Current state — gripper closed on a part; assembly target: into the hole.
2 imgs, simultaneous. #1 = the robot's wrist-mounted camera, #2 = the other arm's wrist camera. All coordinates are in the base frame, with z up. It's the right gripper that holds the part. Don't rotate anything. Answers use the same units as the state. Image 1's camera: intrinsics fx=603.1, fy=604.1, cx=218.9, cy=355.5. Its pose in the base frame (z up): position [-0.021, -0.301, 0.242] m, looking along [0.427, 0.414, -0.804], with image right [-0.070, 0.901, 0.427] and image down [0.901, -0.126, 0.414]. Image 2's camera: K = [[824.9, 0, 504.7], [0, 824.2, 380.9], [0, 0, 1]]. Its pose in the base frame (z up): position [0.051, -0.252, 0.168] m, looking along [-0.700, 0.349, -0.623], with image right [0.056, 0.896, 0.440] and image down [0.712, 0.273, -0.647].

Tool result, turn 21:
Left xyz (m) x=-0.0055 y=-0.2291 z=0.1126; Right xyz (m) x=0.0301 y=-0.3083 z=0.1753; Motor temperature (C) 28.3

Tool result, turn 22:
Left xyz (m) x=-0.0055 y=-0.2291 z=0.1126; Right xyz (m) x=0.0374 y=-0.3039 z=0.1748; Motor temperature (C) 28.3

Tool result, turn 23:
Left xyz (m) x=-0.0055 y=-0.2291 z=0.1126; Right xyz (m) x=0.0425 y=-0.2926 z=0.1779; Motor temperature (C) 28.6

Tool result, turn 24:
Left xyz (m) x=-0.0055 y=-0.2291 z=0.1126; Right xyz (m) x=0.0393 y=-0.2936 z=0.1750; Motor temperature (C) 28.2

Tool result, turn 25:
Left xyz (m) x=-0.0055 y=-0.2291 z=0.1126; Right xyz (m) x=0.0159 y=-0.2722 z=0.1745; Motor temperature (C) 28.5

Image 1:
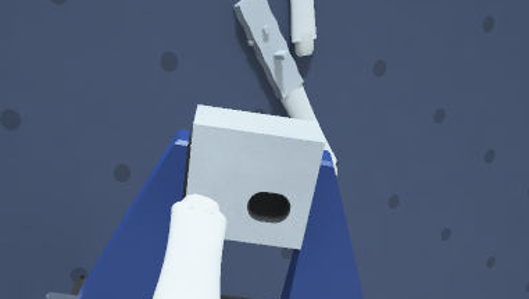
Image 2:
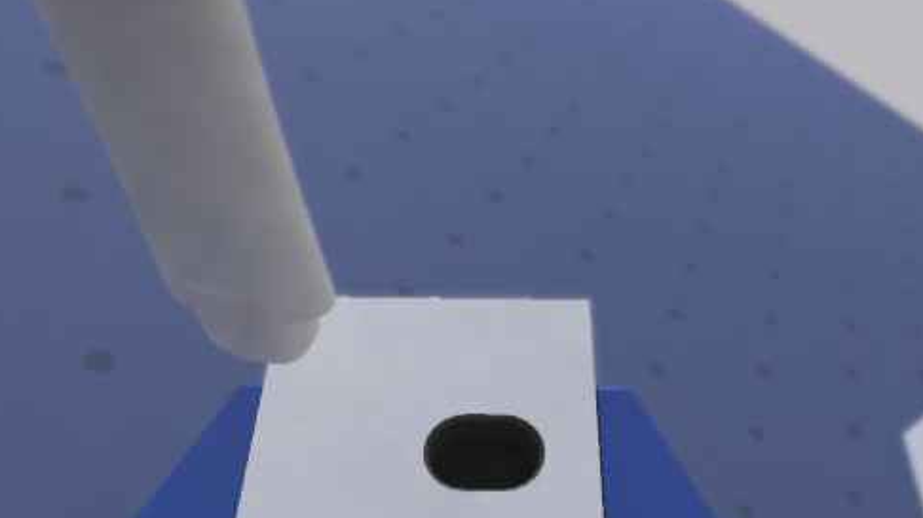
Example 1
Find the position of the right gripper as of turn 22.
x=0.0374 y=-0.3039 z=0.1748
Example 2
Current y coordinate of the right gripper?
-0.2722 m
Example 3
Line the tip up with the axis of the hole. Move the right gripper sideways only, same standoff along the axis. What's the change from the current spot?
x=0.0039 y=0.0140 z=0.0061
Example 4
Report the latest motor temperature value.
28.5 C
